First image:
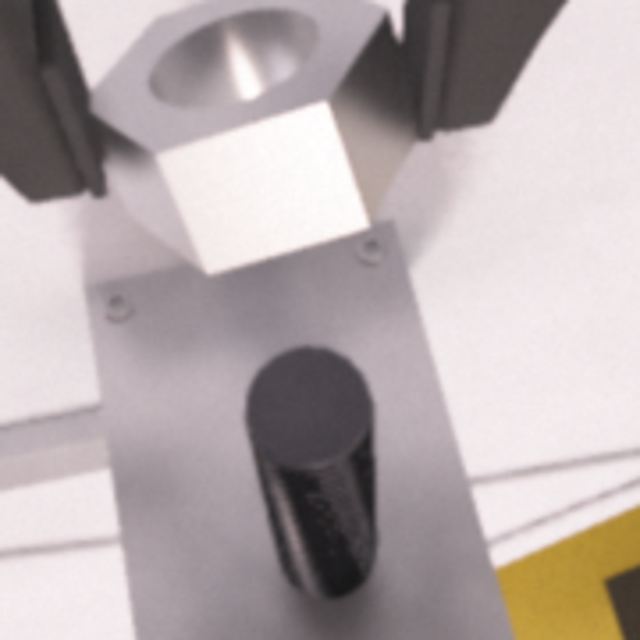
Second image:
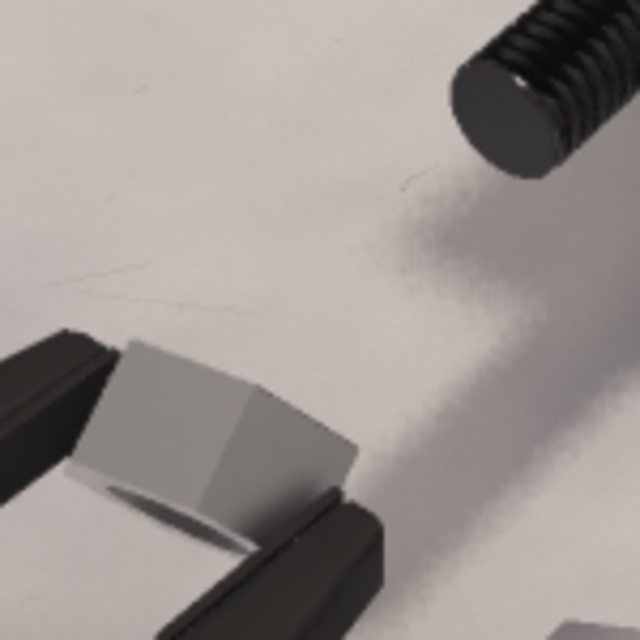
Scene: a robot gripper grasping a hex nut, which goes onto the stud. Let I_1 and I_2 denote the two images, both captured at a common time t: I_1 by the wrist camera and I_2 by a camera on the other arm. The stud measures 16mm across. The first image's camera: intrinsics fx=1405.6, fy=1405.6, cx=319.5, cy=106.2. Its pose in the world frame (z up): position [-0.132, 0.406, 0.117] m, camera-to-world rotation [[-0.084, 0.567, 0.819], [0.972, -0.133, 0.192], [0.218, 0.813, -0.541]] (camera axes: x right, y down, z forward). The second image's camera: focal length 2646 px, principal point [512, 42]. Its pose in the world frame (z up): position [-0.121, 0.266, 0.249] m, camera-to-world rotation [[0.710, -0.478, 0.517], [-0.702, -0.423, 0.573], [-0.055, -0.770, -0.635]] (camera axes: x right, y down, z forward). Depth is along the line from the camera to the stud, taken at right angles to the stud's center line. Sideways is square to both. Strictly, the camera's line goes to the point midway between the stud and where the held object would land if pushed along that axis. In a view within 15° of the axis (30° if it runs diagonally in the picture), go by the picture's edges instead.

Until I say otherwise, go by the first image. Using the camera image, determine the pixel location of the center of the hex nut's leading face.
[277, 173]
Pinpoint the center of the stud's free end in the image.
[308, 404]
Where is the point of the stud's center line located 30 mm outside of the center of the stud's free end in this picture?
[293, 295]
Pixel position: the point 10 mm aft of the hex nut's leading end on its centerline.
[245, 88]
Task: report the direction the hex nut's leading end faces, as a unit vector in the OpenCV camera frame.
[0.28, 0.81, 0.51]
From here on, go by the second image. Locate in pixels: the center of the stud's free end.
[500, 124]
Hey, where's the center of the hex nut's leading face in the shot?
[238, 400]
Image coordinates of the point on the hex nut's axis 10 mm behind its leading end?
[195, 489]
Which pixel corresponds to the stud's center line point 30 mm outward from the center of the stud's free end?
[323, 281]
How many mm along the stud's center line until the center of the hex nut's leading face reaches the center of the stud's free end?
43.8 mm
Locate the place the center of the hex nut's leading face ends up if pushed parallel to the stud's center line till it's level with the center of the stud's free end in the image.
[499, 164]
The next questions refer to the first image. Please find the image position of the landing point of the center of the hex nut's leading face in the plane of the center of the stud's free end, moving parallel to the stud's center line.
[301, 355]
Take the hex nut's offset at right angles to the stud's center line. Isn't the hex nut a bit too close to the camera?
No
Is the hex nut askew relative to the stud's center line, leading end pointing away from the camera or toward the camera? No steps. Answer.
Toward
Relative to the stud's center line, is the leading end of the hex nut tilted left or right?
Right
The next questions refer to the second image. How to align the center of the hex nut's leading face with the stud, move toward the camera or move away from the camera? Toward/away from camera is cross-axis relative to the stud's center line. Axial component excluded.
Toward
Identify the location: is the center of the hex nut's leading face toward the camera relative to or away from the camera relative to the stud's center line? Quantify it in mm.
Away, 5.4 mm
